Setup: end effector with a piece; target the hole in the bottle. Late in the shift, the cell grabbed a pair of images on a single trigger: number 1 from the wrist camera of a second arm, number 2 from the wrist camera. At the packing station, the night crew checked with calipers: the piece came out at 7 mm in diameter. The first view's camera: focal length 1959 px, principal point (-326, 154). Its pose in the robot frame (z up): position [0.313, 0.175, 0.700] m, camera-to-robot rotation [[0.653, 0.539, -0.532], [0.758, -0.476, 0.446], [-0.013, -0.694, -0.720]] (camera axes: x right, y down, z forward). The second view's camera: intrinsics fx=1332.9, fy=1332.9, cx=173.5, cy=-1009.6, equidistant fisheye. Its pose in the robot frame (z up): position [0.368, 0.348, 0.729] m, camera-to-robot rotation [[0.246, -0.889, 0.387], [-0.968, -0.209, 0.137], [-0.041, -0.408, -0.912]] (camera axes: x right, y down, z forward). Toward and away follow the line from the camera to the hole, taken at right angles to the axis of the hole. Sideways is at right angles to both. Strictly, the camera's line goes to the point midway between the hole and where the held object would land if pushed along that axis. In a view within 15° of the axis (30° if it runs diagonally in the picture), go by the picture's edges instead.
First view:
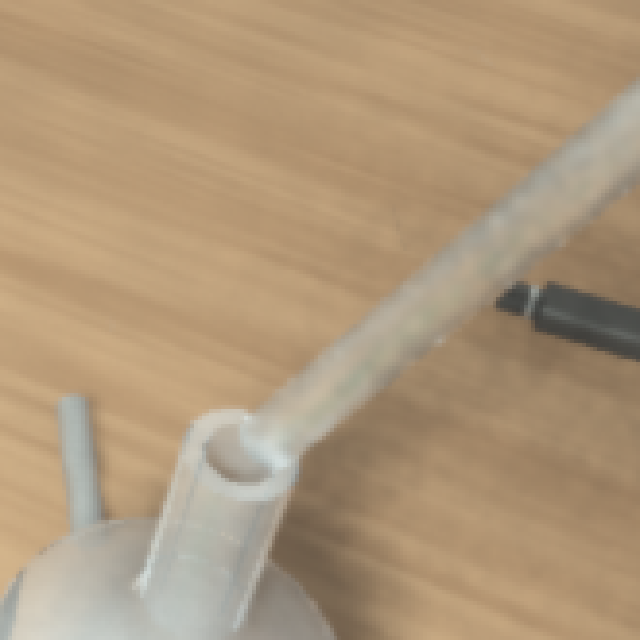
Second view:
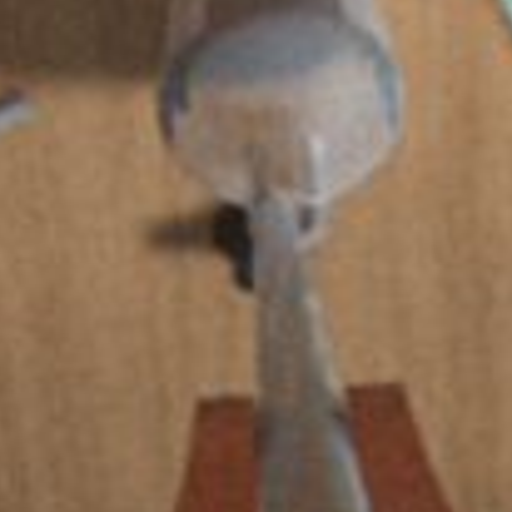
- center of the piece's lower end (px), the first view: (267, 440)
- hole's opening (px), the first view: (241, 454)
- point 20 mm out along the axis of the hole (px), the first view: (277, 347)
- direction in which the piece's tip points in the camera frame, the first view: [-0.25, 0.54, 0.81]
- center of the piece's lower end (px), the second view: (274, 215)
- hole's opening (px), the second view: (289, 221)
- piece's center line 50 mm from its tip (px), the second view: (282, 275)
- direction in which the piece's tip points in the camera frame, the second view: [0.05, 0.68, 0.74]
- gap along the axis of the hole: 1.3 mm
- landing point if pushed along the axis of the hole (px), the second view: (274, 212)
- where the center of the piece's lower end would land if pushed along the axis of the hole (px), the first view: (265, 447)
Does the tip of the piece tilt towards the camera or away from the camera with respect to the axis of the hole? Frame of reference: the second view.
away
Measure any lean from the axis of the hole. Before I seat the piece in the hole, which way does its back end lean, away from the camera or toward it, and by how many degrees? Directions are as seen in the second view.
Toward the camera, by 18 degrees.
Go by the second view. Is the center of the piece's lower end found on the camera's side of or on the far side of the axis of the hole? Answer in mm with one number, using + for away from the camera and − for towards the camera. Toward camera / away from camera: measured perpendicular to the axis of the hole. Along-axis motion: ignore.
-2.1
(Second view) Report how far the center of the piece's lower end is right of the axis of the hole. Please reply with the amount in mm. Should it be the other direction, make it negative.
-2.4
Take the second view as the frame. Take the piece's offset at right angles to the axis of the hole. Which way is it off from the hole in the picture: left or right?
Left
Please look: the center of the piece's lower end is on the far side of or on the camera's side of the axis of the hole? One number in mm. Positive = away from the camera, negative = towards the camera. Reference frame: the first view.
2.2
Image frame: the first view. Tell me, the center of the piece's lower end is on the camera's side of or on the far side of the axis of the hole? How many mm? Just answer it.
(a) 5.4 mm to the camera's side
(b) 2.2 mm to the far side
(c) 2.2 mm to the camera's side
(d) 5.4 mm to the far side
b
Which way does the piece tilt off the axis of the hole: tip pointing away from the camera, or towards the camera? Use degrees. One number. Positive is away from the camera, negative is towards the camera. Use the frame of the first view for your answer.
2
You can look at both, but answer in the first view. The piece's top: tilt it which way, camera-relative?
Away from the camera.
